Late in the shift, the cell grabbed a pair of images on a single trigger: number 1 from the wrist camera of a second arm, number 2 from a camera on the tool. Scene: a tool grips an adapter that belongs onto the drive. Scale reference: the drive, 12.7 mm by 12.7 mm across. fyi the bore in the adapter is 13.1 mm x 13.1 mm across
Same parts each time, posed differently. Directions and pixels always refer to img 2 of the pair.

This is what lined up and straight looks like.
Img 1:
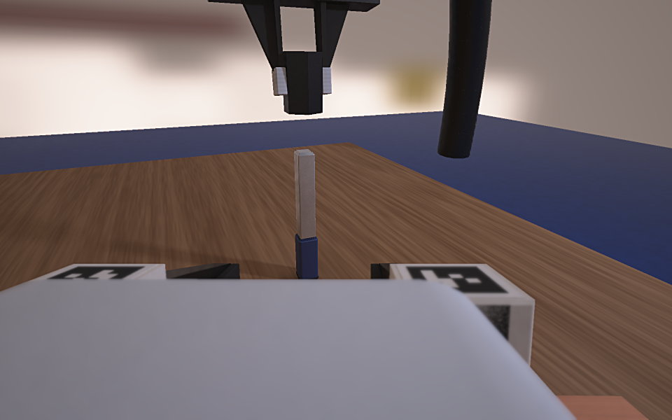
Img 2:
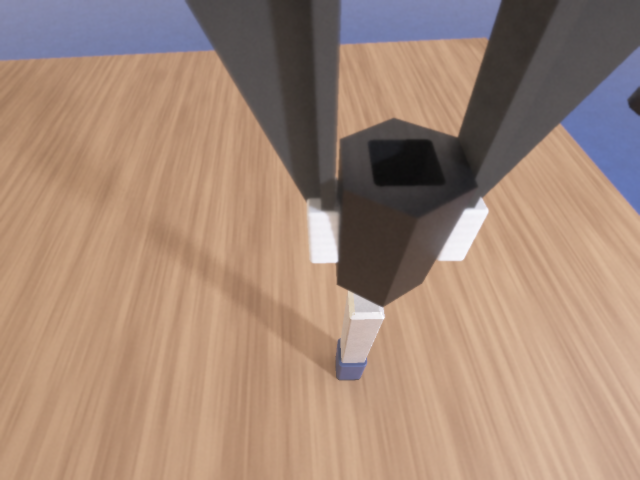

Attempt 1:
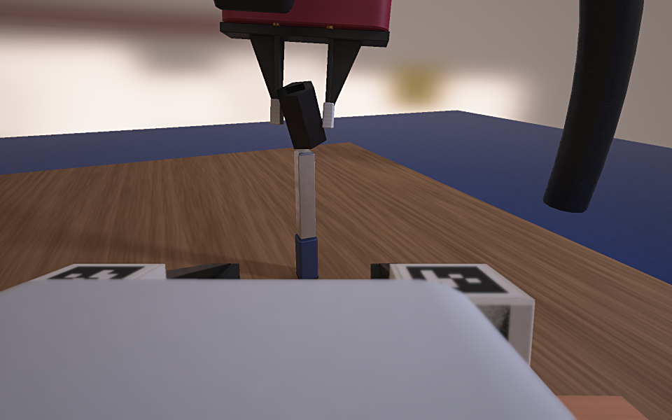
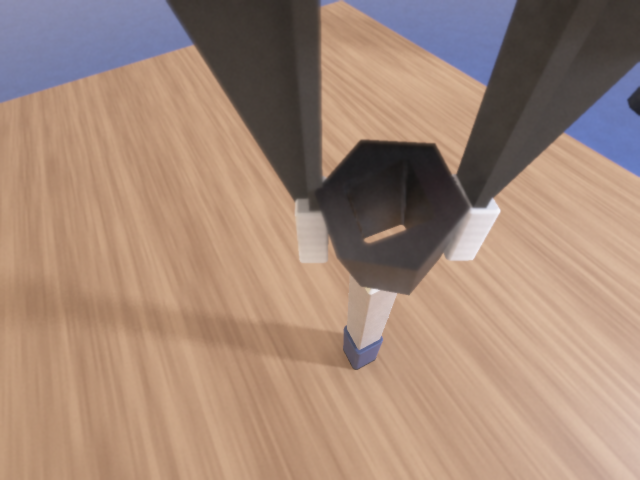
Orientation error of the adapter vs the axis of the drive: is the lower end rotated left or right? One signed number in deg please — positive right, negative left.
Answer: 5
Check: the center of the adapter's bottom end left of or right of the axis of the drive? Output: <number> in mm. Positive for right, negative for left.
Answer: 2.9
